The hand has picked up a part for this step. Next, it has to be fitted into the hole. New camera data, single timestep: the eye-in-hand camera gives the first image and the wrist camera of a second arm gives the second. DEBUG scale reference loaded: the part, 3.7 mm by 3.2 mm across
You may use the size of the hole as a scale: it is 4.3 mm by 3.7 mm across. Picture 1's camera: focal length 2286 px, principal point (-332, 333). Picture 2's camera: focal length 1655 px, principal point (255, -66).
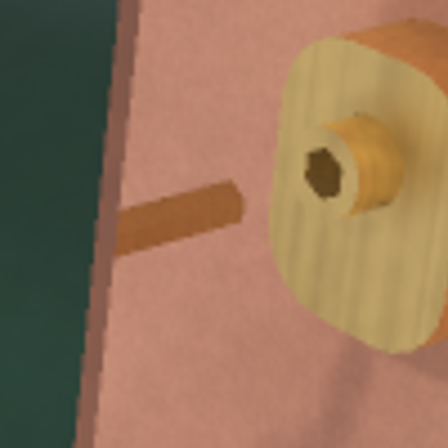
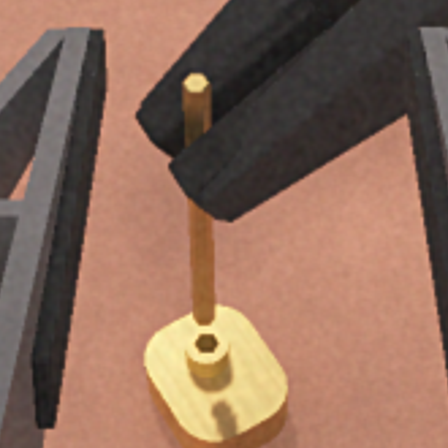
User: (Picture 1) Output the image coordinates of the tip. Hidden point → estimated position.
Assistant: (231, 201)
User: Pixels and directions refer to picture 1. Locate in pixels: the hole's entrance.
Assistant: (323, 173)
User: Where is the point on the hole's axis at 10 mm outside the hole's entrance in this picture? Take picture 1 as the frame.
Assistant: (220, 200)
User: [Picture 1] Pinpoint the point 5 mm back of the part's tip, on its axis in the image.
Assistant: (179, 216)
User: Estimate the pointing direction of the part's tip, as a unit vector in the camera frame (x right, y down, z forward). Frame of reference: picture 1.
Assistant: [0.87, -0.24, 0.43]
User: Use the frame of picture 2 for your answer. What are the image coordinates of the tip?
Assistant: (204, 318)
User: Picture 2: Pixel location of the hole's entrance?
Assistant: (206, 343)
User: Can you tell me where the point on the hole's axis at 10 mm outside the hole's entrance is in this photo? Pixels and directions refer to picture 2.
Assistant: (204, 310)
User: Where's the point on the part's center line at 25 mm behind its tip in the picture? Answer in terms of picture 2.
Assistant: (201, 226)
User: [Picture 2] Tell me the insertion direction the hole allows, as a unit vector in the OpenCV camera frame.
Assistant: [0.02, 0.71, 0.71]
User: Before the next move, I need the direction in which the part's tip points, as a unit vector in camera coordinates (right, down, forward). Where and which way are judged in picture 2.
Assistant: [0.00, 0.72, 0.70]
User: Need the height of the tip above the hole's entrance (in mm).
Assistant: 9
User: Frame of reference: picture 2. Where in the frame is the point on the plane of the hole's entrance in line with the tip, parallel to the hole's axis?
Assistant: (206, 346)
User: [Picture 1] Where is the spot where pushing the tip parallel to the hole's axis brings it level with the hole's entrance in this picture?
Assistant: (319, 178)
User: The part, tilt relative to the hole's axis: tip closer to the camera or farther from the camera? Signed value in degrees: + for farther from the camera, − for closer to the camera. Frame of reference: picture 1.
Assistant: 1
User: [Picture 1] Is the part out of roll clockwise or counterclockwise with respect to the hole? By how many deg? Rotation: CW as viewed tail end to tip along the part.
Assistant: Unclear from this view: somewhere between 22 degrees clockwise and 9 degrees counterclockwise. A closer look or another angle would help.
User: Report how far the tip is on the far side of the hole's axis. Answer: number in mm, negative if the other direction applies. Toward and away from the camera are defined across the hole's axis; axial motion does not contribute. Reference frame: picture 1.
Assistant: 1
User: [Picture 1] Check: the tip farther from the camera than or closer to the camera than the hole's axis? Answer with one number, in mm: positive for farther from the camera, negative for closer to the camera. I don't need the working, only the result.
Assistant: 1
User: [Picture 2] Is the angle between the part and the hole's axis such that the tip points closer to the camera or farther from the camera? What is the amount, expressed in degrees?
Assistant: 1 degree closer
